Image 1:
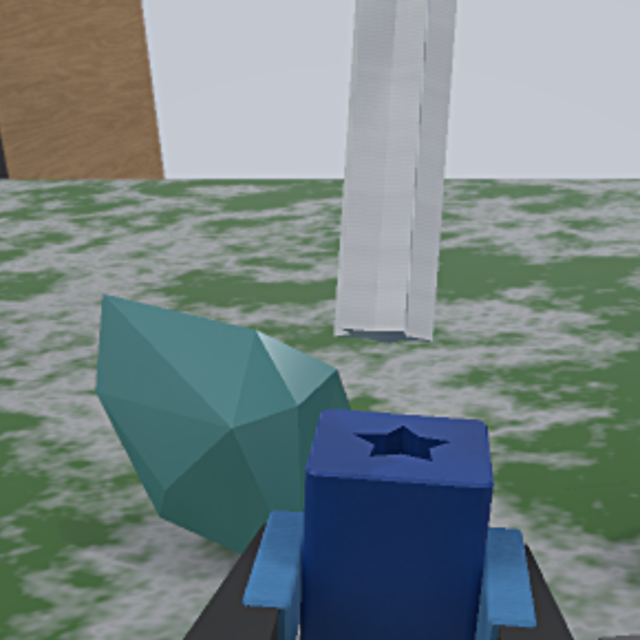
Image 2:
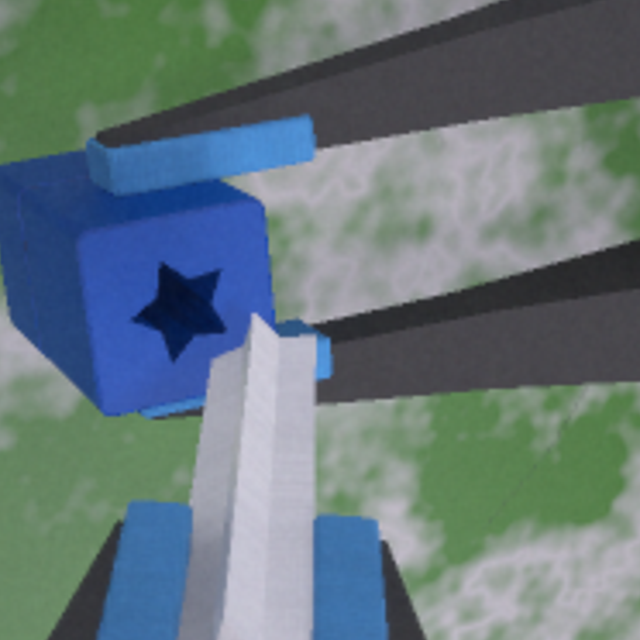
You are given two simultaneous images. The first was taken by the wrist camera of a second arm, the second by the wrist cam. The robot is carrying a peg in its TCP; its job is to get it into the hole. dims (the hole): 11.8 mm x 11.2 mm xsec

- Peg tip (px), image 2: x=267, y=364
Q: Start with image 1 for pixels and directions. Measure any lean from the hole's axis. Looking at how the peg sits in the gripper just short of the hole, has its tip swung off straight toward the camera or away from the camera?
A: Its tip has swung 23° toward the camera.
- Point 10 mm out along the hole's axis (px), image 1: x=408, y=361
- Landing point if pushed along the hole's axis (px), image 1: x=372, y=454
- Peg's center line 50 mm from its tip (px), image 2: x=252, y=572
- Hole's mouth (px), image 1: x=402, y=443
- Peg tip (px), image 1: x=379, y=336
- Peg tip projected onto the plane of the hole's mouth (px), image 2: x=221, y=331
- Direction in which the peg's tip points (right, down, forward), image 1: [-0.07, 0.99, 0.09]
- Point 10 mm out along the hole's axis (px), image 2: x=214, y=332
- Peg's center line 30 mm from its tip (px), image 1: x=399, y=51
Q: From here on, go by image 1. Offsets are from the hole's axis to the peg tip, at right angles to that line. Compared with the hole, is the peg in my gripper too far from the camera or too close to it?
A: It's too close to the camera.
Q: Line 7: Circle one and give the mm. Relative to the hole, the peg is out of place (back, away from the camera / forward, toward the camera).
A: Forward, toward the camera, 4.2 mm
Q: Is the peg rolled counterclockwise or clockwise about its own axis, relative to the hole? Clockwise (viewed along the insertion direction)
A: Clockwise
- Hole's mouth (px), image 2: x=182, y=309
